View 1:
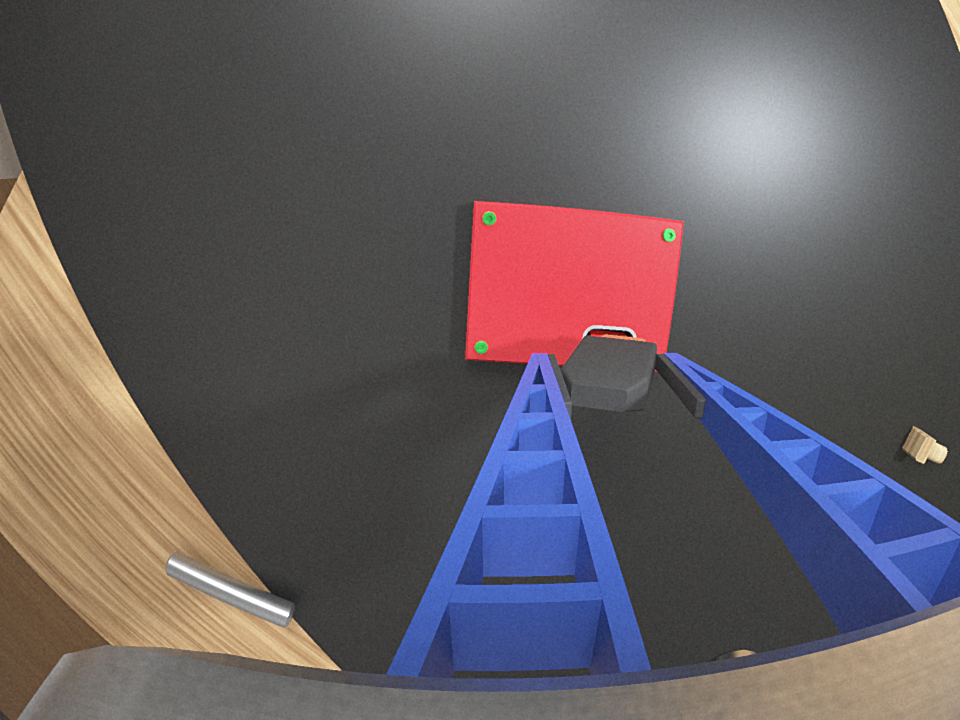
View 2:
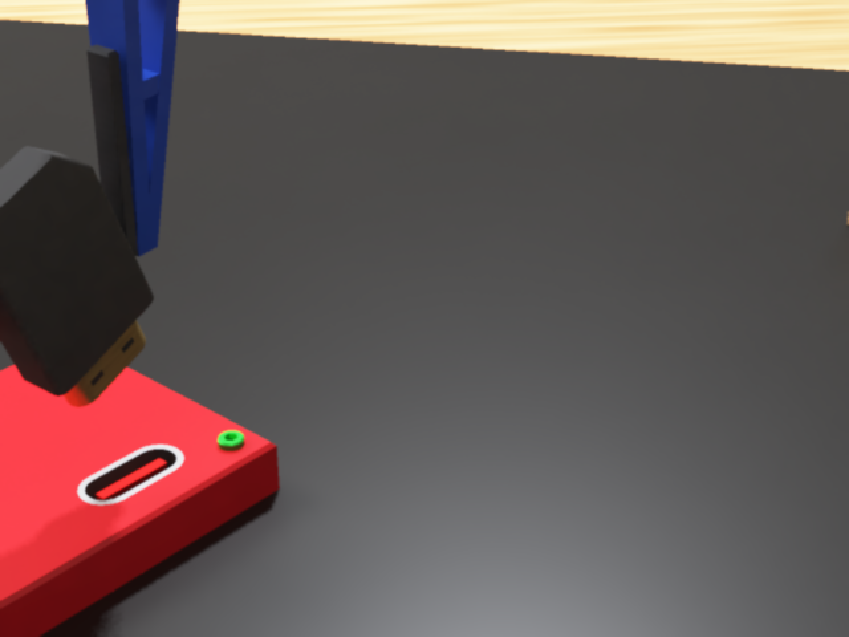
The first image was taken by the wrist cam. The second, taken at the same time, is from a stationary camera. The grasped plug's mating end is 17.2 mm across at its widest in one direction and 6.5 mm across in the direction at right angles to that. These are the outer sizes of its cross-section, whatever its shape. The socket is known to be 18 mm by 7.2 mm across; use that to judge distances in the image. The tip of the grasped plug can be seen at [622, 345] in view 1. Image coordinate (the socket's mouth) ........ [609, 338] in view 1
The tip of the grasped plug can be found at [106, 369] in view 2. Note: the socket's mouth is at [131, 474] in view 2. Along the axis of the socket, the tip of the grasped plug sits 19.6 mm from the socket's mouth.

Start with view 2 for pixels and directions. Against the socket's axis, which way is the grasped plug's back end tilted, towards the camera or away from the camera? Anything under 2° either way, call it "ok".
towards
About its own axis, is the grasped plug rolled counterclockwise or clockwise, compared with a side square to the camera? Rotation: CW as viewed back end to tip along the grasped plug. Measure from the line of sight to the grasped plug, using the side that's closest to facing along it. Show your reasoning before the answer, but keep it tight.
Across its tip, its midline runs from [72, 405] to [139, 333]
Square to the camera, that would run from [59, 393] to [152, 344]
So it's rolled about 27° counterclockwise
Final answer: counterclockwise
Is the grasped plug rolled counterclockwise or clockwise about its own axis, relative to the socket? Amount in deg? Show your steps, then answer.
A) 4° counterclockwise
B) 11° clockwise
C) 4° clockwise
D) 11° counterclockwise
Across its tip, its midline runs from [72, 405] to [139, 333]
Matched to the socket, that would run from [69, 404] to [142, 334]
So it's rolled about 4° counterclockwise
Final answer: A
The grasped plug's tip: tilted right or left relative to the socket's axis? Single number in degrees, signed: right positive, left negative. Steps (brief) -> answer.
Tip at [106, 369]
30 mm back along its center line: [40, 244]
If it were straight, that would be at [86, 204]
The difference has a component of 49.9 px left
At about 6.65 px/mm, that's 49.9 / 6.65 = 7.5 mm
Its back end leans asin(7.5 / 30) = 14° that way, so its tip points right
Final answer: 14
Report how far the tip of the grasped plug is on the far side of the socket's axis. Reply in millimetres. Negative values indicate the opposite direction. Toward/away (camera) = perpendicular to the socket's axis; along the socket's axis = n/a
2.4
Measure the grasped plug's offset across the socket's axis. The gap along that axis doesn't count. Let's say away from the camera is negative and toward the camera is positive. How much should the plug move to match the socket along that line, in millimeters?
+2.4 mm
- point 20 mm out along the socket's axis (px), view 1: [622, 355]
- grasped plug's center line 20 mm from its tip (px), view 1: [613, 366]
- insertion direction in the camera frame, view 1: [0.02, -0.30, 0.95]
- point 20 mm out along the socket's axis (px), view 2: [119, 372]
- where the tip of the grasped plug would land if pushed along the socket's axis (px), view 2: [118, 467]
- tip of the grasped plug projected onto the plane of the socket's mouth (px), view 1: [610, 330]
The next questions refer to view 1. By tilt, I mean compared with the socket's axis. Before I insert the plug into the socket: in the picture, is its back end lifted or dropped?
Dropped
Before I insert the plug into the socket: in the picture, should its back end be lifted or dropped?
Lifted
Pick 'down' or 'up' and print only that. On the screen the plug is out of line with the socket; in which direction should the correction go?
down
